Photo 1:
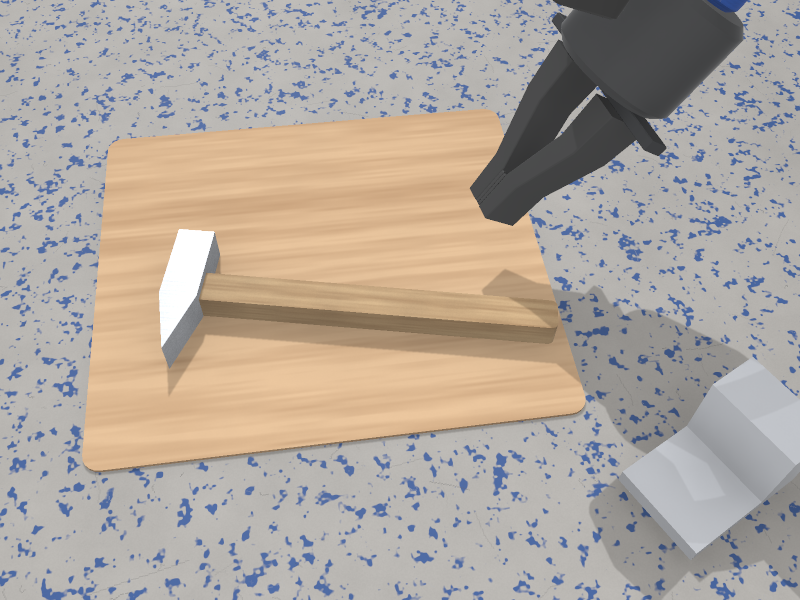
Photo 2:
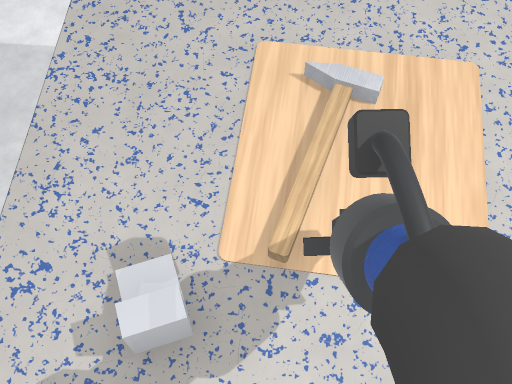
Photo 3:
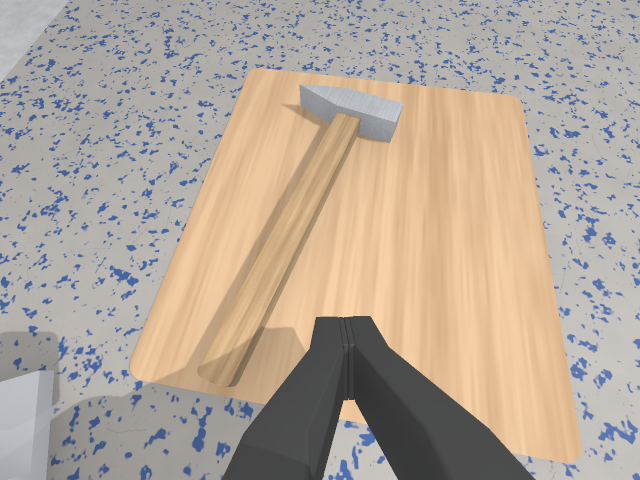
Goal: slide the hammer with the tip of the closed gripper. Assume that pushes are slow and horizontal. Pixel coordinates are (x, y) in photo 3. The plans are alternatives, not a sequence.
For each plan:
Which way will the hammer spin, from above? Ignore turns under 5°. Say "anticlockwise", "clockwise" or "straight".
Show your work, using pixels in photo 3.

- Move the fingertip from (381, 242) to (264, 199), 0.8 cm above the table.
Center of mass: (349, 125)
Looking along the push, its line passes 8.3 cm left of the center of mass.
Pushing on the left turns it clockwise.
Answer: clockwise

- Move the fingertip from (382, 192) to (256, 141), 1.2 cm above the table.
Center of mass: (349, 125)
Looking along the push, its line passes 4.7 cm left of the center of mass.
Pushing on the left turns it clockwise.
Answer: clockwise

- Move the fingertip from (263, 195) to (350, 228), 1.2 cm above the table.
Center of mass: (349, 125)
Looking along the push, its line passes 8.3 cm right of the center of mass.
Pushing on the right turns it counterclockwise.
Answer: anticlockwise
